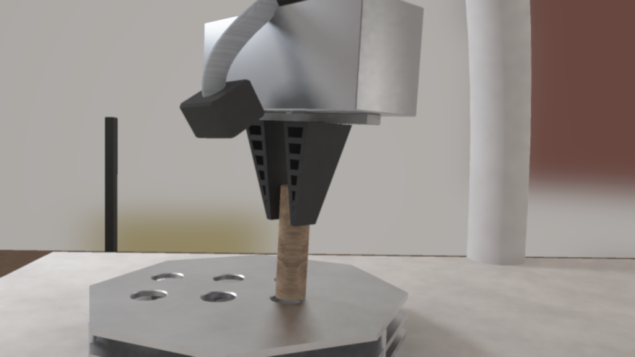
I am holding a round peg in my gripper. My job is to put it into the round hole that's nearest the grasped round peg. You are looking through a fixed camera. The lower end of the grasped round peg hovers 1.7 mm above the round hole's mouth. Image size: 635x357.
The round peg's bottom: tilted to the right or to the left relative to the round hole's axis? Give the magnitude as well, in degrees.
Left, 2 deg
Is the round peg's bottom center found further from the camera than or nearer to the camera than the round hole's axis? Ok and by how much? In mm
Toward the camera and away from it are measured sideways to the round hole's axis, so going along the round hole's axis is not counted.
Hard to tell from this view: somewhere between 5 mm nearer and 5 mm further. A closer look or another angle would help.
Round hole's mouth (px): (287, 298)
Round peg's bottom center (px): (290, 295)
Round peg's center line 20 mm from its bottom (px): (292, 266)
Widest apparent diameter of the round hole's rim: 34 px
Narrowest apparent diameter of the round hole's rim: 10 px
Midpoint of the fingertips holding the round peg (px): (290, 221)
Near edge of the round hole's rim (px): (287, 303)
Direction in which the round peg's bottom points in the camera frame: [-0.06, 0.99, 0.09]
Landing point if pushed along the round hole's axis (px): (290, 298)
